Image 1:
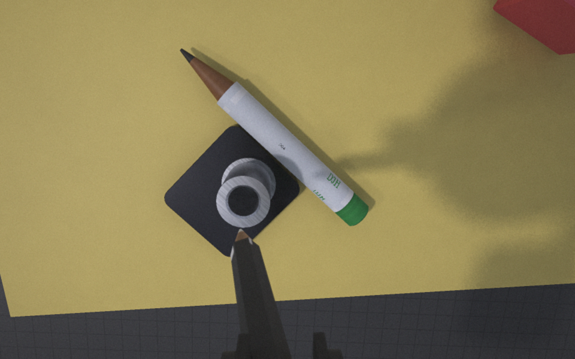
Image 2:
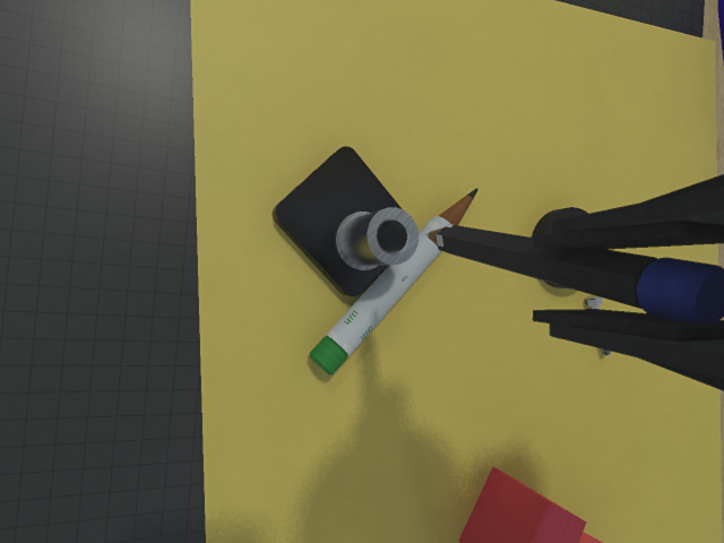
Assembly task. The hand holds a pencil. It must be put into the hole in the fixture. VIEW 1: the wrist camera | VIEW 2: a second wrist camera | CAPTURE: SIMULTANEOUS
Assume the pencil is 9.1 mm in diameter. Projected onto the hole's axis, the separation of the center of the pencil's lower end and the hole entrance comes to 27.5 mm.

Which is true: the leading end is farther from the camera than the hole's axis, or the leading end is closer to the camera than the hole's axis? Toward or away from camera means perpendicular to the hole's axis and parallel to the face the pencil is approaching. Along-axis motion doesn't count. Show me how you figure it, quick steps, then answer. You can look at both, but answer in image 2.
Image 2: leading end at (426, 234), hole at (393, 236)
Image 1: leading end at (240, 230), hole at (243, 202)
Let g be the gap along the axis, d the offset away from image 2's camera, and s the offset downward in image 2
s ≈ 1.1 mm
In image 2 it looks 10.6 mm out along the axis: 0.45 g + 0.89 d - 0.01 s = 10.6
In image 1 it looks 9.3 mm out along the axis: 0.3 g - 0.84 d - 0.46 s = 9.3
Solving: g = 27.3 mm, d = -1.9 mm
So: closer

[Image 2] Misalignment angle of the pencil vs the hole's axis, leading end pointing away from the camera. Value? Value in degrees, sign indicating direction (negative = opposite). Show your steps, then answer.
If it were straight, the pencil would be seen about 31° from end-on
It's seen about 26° from end-on
Its tail end leans 31 - 26 = 5° closer to the camera, so its leading end points farther from the camera
So: 5

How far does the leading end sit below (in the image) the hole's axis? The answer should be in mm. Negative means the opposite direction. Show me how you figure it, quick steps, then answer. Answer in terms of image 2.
Leading end at (426, 234), hole at (393, 236)
Gap along the axis ≈ 27.5 mm
Pushed straight in, it lands at (389, 239)
Its miss has a component of 2.9 px down in the image
Scale that way ≈ 2.65 px/mm
Offset = 2.9 / 2.65 = 1.1 mm
So: 1.1
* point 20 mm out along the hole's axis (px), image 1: (238, 218)
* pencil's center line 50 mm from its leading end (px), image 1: (260, 323)
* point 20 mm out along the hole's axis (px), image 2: (419, 231)
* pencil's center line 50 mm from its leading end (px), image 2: (526, 256)
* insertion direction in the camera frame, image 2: [-0.37, 0.00, 0.93]
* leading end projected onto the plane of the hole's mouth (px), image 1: (246, 206)
